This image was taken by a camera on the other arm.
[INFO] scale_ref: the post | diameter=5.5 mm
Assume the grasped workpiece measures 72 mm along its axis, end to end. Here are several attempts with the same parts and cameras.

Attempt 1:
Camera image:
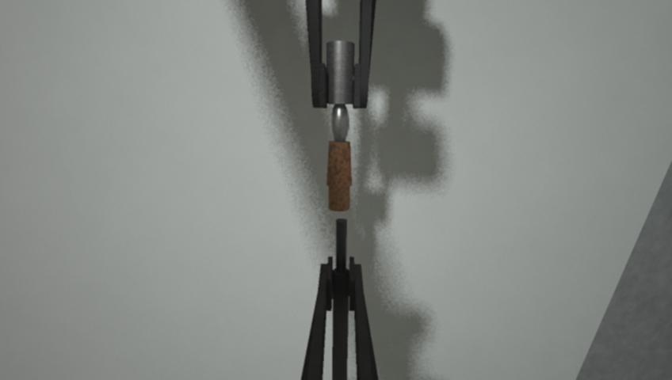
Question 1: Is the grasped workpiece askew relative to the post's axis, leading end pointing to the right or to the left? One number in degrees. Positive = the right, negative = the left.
0
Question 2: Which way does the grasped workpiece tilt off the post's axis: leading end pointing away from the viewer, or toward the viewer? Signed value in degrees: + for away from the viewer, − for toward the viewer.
0
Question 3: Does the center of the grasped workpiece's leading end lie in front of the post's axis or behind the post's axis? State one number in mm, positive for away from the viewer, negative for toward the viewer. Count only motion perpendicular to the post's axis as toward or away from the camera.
0.0
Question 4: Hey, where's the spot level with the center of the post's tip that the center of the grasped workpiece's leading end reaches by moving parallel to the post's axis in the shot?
x=338, y=220

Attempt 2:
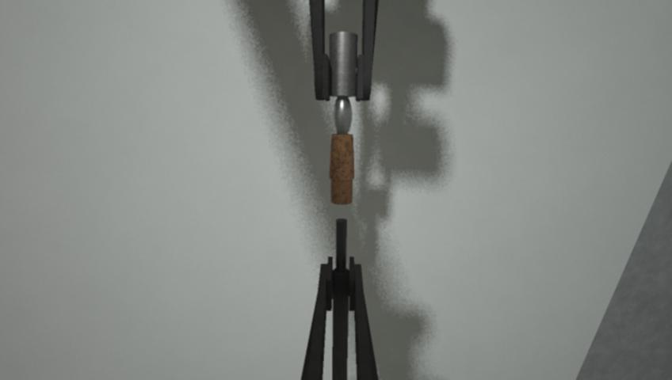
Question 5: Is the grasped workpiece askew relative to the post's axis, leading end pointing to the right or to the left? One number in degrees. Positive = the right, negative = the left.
0
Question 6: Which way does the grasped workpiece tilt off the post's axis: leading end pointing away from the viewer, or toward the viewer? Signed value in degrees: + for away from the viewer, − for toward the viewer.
0
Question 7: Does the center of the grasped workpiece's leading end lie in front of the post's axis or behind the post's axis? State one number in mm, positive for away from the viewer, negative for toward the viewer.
0.0
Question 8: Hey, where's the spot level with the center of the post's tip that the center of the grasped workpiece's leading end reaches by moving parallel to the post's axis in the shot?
x=341, y=220

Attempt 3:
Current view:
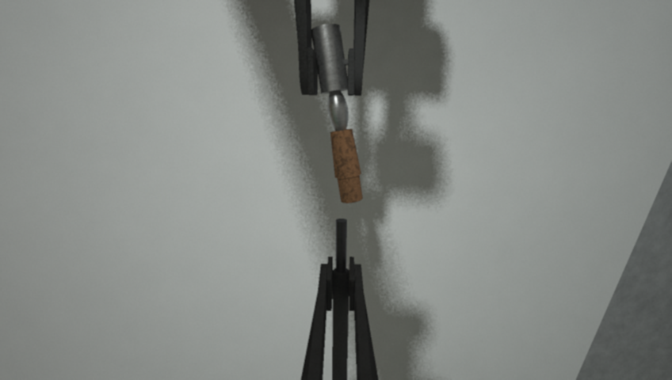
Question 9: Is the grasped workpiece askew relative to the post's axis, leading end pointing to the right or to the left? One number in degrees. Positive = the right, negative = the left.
9
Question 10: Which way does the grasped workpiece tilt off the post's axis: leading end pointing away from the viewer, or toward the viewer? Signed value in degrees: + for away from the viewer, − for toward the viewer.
0
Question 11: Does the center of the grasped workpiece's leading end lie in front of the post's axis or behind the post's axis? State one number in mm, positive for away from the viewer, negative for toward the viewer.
-4.9
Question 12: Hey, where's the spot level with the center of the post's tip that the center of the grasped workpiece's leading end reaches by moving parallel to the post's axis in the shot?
x=351, y=223

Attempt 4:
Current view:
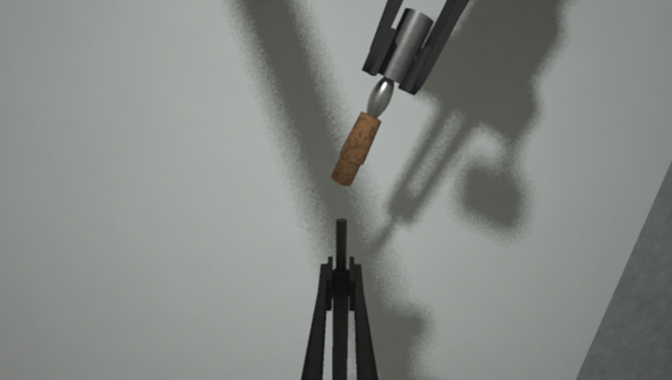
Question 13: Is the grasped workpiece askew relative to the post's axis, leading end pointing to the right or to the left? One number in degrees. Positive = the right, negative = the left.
-23
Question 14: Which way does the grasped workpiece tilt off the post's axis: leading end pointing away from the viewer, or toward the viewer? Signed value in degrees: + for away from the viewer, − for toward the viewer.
8
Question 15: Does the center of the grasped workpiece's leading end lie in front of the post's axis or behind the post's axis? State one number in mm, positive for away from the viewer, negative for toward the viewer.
-3.2
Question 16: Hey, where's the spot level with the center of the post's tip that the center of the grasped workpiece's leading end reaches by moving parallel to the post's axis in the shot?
x=340, y=222

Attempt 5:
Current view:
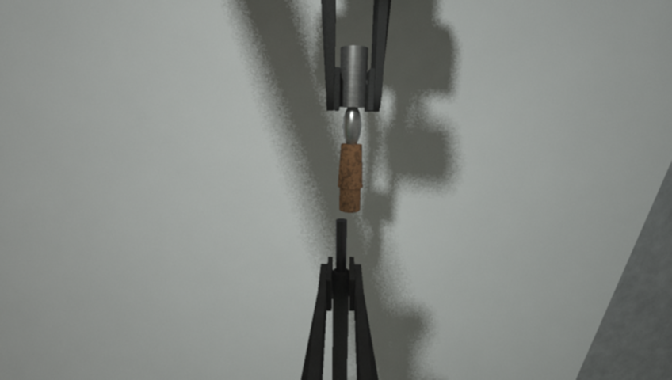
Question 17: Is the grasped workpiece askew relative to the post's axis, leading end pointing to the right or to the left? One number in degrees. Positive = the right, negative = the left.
-1
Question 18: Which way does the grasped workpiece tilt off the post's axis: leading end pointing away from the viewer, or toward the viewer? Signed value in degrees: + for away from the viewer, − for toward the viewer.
0
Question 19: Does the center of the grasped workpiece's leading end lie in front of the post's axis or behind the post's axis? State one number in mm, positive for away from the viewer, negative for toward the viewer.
2.1
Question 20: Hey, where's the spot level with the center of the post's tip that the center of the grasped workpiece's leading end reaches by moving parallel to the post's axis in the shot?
x=349, y=218
